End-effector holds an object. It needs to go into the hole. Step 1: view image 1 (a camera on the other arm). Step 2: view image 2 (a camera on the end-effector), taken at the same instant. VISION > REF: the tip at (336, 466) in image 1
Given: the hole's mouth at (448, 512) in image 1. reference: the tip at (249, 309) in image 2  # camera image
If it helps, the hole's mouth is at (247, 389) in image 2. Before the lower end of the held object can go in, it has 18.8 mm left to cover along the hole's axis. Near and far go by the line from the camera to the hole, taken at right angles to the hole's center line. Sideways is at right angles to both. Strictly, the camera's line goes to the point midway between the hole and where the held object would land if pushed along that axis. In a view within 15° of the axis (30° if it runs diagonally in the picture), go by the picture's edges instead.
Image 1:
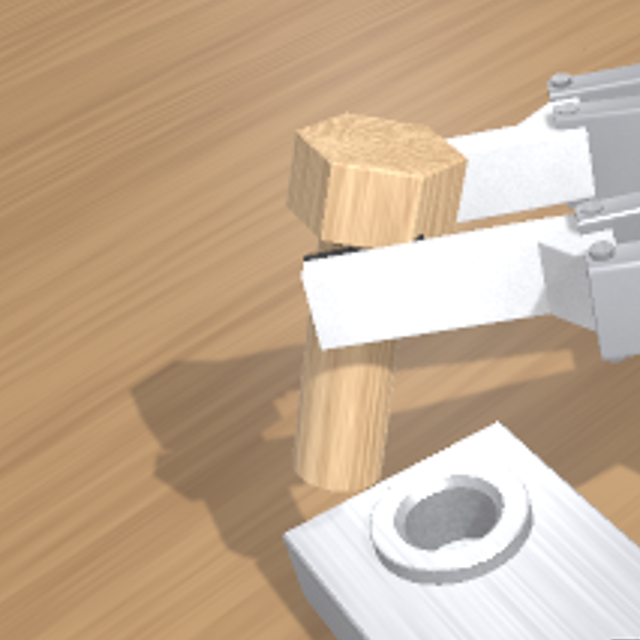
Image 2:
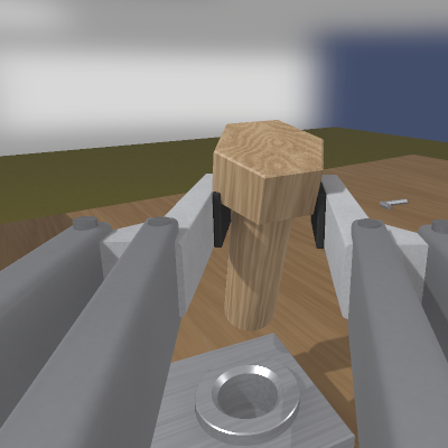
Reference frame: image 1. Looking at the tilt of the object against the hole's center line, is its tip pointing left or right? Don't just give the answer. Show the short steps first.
Tip at (336, 466)
50 mm back along its center line: (365, 252)
If it were straight, that would be at (279, 270)
The difference has a component of 86.9 px right
At about 5.0 px/mm, that's 86.9 / 5.0 = 17.4 mm
Its top leans asin(17.4 / 50) = 20° that way, so its tip points left
=> left
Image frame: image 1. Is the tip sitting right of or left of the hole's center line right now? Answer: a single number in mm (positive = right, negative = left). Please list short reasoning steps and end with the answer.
Tip at (336, 466), hole at (448, 512)
Gap along the axis ≈ 18.8 mm
Pushed straight in, it lands at (357, 531)
Its miss has a component of 93.3 px left
Scale that way ≈ 4.46 px/mm
Offset = 93.3 / 4.46 = 20.9 mm
=> -20.9
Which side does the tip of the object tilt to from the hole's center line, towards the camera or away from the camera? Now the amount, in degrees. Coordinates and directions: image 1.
towards, 5 degrees
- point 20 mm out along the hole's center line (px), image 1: (430, 442)
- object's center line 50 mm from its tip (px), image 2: (263, 208)
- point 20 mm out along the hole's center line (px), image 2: (247, 340)
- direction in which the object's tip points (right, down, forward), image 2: [-0.13, 0.81, 0.57]
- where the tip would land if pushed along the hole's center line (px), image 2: (250, 350)
